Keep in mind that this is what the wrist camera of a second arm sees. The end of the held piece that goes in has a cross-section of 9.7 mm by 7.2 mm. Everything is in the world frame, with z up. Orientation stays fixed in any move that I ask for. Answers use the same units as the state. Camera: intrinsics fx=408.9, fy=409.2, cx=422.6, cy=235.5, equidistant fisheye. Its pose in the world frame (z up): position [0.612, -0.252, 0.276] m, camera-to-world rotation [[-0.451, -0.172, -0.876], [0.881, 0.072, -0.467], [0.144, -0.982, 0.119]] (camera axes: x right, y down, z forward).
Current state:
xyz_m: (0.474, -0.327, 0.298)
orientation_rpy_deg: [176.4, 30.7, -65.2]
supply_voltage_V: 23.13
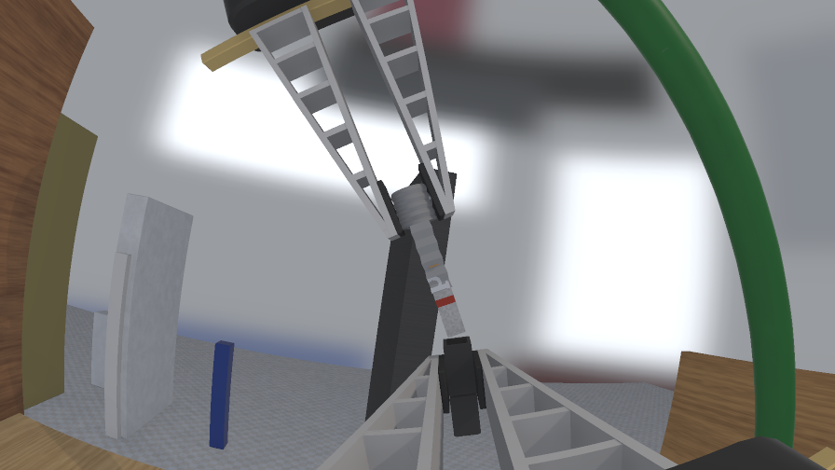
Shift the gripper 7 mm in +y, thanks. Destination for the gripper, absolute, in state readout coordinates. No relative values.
(0.474, -0.320, 0.298)
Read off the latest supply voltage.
23.13 V
